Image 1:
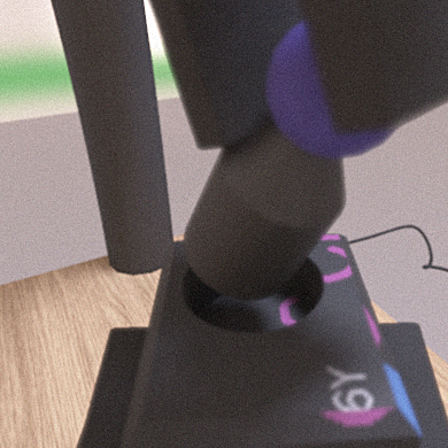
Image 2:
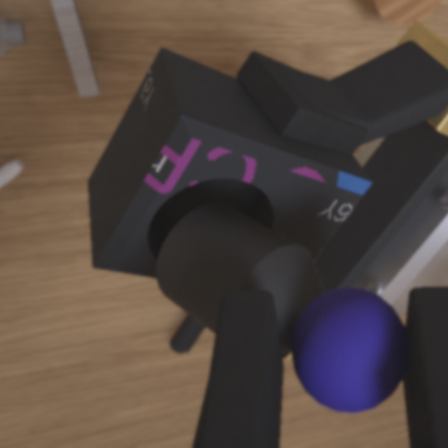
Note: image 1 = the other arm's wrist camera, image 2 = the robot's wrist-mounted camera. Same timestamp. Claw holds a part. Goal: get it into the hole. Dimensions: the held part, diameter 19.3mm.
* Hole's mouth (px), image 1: (253, 281)
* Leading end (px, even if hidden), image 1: (238, 250)
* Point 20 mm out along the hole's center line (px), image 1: (249, 173)
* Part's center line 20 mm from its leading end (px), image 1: (287, 170)
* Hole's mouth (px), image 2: (213, 228)
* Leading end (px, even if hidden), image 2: (200, 251)
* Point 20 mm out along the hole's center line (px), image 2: (237, 310)
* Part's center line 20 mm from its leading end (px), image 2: (277, 301)
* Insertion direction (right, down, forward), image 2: [-0.37, -0.54, 0.76]
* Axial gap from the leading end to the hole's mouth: 5 mm
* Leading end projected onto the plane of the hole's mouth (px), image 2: (196, 234)
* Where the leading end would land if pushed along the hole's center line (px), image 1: (239, 272)

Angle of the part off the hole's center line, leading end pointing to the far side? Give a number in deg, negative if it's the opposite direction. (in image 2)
+6

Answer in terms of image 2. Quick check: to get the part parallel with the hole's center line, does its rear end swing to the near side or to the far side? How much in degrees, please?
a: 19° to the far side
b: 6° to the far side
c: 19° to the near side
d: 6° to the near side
b

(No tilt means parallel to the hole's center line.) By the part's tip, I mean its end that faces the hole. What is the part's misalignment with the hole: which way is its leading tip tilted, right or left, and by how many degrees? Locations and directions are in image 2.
Left, 29 degrees

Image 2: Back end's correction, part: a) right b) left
b

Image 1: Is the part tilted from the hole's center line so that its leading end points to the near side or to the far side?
Far side

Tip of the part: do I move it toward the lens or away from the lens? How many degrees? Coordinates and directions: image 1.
Toward the lens, 20°
